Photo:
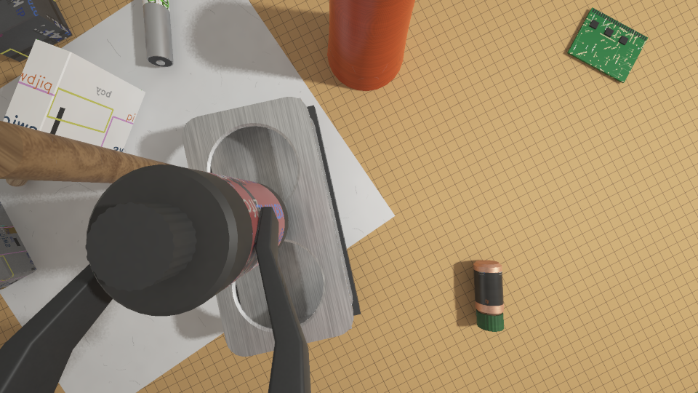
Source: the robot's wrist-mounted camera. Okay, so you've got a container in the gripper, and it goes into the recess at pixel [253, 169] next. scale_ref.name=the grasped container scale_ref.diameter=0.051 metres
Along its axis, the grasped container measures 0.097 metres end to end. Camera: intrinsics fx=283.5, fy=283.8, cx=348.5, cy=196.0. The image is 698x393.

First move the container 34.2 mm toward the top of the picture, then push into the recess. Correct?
Yes. It's already straight, so go ahead.
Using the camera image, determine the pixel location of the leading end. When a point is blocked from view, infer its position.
(248, 222)
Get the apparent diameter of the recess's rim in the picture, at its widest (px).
88 px
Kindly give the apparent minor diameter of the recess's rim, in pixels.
87 px
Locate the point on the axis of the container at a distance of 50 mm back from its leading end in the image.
(210, 230)
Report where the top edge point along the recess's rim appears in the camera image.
(256, 125)
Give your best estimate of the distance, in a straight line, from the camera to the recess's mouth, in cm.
20.0 cm
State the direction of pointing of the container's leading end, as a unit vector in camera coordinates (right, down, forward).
[0.00, 0.02, 1.00]
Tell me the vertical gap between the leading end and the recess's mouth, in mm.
9.9 mm
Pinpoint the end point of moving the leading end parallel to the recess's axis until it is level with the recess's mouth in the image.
(253, 220)
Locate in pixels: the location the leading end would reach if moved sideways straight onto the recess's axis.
(248, 167)
